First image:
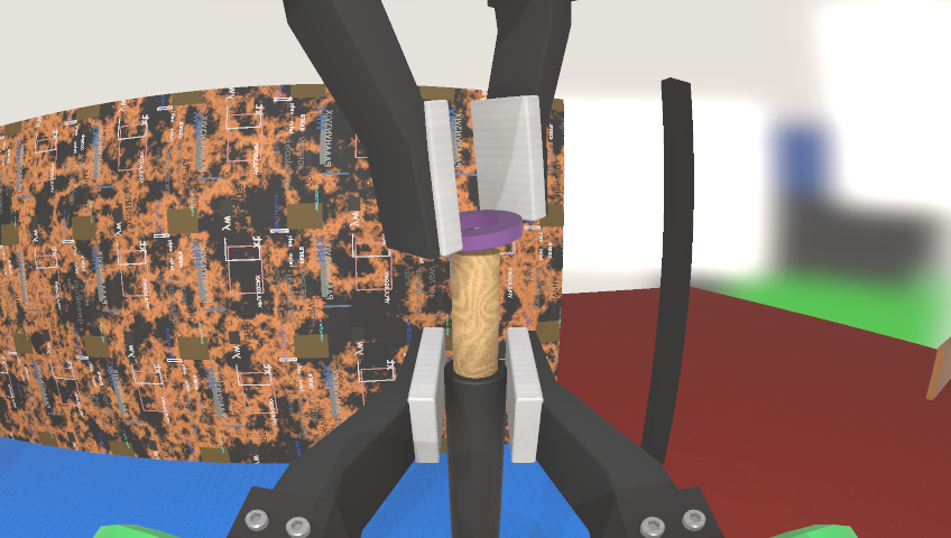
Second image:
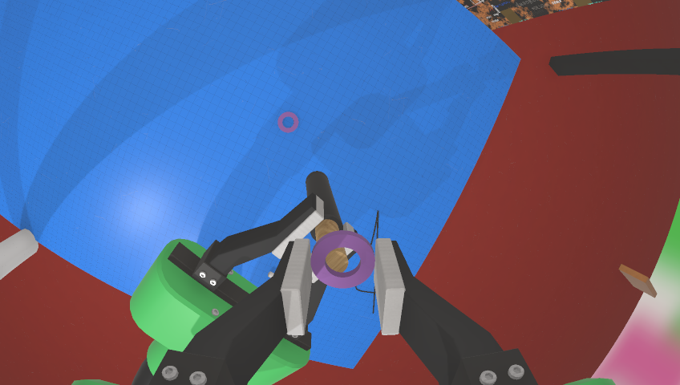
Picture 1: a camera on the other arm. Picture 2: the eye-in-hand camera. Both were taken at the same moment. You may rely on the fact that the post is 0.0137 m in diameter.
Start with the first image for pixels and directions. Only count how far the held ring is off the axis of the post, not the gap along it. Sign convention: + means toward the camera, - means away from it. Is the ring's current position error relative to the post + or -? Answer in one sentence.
The error is -.
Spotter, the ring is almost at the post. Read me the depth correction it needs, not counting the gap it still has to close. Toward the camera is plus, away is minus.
+5.9 mm
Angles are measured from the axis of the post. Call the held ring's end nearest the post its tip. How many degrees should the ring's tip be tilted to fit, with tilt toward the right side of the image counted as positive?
-5°
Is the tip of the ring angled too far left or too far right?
Too far right
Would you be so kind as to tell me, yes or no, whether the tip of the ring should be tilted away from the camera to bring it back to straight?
No
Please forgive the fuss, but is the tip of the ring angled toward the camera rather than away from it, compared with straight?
No
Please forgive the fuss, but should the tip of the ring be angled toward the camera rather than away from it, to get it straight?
Yes
